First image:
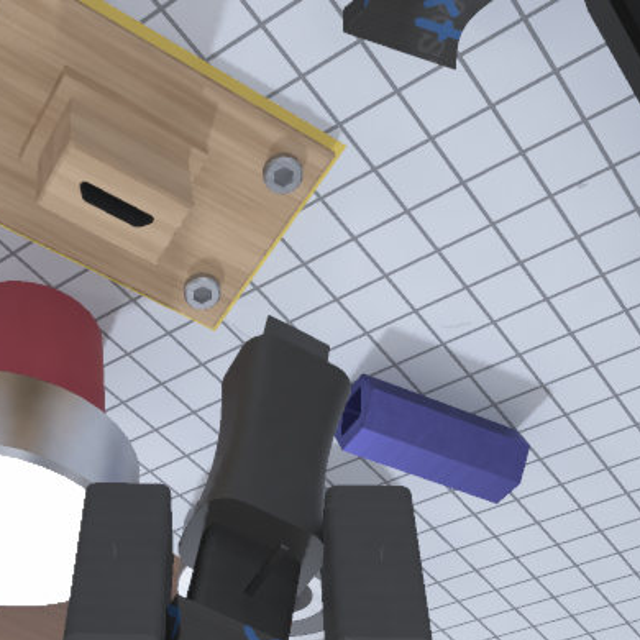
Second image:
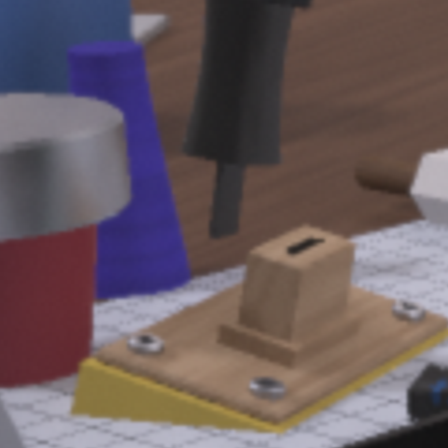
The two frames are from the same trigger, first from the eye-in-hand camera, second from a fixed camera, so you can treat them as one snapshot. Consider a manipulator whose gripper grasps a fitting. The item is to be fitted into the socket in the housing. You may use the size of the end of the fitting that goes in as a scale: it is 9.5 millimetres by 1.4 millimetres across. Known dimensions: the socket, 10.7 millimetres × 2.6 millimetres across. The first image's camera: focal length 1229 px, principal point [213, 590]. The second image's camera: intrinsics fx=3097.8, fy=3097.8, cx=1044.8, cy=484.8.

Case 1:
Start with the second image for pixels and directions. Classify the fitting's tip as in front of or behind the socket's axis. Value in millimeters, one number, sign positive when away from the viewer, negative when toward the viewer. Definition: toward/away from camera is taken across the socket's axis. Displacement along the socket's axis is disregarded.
-24.4
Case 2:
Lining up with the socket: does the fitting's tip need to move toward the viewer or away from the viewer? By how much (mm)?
24.4 mm away
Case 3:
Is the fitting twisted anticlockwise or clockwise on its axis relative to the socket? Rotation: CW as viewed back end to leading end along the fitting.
Anticlockwise
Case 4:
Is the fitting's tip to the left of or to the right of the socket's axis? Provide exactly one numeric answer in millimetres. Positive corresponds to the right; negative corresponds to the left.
-12.6
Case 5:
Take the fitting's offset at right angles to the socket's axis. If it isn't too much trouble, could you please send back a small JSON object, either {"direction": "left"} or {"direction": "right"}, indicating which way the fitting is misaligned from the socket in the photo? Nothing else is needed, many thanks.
{"direction": "left"}
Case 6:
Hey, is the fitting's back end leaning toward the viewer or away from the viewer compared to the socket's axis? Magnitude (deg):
13 deg away
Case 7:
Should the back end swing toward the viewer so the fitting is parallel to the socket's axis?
Yes
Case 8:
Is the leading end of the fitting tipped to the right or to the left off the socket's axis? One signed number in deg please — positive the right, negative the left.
1
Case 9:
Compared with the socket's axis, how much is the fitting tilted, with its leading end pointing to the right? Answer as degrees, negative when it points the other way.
1
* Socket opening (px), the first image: [114, 206]
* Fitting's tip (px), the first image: [297, 333]
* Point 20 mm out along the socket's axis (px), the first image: [116, 291]
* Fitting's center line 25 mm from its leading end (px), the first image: [272, 452]
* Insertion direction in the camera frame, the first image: [-0.07, -0.72, 0.70]
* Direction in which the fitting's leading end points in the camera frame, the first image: [0.17, -0.71, 0.68]
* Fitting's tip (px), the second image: [221, 236]
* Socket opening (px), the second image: [303, 245]
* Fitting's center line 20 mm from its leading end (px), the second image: [237, 106]
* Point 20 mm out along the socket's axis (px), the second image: [321, 129]
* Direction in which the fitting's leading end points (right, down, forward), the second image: [-0.17, 0.97, 0.17]
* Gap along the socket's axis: 8.6 mm
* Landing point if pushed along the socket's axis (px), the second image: [213, 288]
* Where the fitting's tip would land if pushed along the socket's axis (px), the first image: [290, 297]
